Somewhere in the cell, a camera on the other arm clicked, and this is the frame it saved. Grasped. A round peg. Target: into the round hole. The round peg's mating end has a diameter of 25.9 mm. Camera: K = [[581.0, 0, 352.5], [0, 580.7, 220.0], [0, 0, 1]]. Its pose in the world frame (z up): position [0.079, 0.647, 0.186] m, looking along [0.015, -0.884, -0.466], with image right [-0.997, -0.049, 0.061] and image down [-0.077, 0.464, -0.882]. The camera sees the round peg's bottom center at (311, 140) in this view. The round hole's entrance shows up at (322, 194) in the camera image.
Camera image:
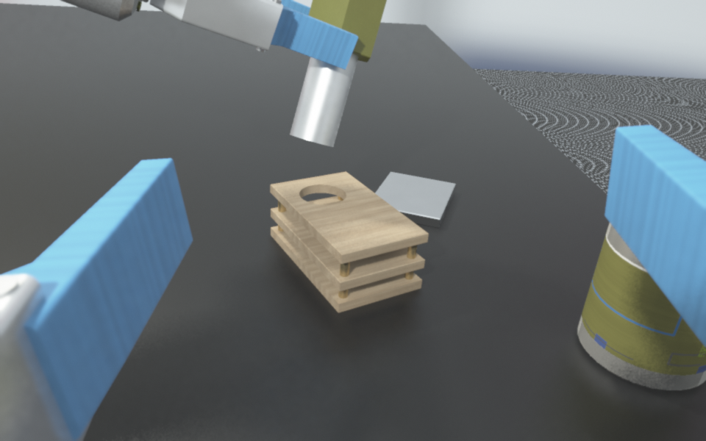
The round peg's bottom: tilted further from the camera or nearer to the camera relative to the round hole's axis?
nearer

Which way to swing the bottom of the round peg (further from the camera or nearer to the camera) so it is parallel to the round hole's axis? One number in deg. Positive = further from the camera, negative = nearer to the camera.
18.5

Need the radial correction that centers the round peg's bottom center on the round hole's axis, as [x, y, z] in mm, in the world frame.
[-7.7, 0.1, 0.0]

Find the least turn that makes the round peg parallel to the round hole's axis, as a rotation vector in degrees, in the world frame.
[-19, 12, 0]

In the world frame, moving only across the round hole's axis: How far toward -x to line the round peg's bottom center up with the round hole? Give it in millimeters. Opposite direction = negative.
8

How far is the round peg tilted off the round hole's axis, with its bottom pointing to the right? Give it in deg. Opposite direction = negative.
-13.5

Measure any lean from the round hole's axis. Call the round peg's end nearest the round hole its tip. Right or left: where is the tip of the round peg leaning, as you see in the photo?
left

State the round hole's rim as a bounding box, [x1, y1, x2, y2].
[299, 184, 346, 204]

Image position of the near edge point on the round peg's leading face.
(313, 141)

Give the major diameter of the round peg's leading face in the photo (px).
45

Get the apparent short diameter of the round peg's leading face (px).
2

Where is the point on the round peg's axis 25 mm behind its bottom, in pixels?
(323, 98)

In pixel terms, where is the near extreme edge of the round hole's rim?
(322, 204)

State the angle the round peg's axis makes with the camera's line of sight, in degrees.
88.2

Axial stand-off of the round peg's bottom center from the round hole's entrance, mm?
33 mm

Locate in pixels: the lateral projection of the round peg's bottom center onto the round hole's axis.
(324, 141)

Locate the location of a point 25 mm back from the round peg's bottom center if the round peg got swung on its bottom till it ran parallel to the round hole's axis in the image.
(312, 97)

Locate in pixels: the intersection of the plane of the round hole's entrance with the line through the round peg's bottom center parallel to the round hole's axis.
(310, 193)
